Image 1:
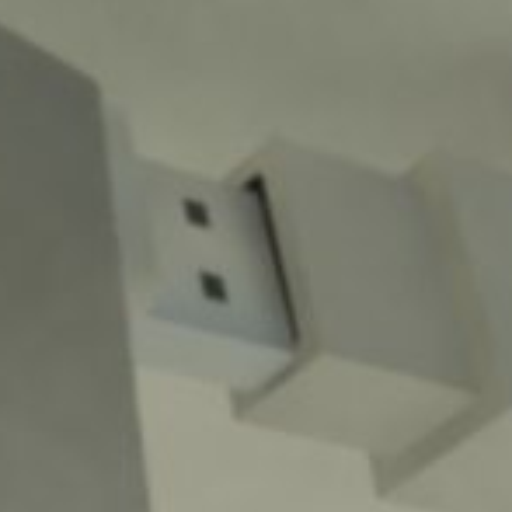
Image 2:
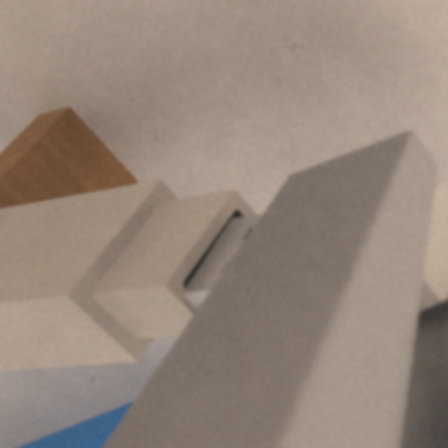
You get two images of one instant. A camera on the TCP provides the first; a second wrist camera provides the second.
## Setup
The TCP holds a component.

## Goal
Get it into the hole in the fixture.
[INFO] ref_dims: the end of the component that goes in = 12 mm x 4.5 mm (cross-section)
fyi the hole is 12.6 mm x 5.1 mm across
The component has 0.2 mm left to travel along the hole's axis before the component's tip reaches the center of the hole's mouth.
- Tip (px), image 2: (218, 267)
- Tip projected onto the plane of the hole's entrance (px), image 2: (217, 267)
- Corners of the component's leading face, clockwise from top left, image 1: (214, 232), (258, 192), (300, 356), (252, 395)
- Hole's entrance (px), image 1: (253, 274)
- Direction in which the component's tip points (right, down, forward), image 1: [0.75, 0.26, 0.60]
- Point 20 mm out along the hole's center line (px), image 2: (352, 243)
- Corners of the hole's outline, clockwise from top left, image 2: (236, 207), (261, 236), (209, 313), (181, 284)
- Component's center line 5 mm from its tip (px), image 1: (191, 273)

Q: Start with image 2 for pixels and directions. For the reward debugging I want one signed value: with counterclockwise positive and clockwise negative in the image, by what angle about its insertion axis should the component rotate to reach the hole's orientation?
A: -2°
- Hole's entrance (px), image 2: (223, 259)

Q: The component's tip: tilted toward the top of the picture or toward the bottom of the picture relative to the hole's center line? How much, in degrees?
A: 0°

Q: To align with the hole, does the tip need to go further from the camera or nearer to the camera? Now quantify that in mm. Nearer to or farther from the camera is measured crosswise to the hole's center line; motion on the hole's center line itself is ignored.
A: Further, 1.0 mm
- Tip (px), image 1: (255, 291)
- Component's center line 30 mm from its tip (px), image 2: (421, 242)

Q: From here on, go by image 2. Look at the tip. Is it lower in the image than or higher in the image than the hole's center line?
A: Lower

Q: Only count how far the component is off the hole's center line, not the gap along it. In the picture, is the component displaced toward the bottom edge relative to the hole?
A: Yes
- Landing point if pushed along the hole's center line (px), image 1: (257, 292)
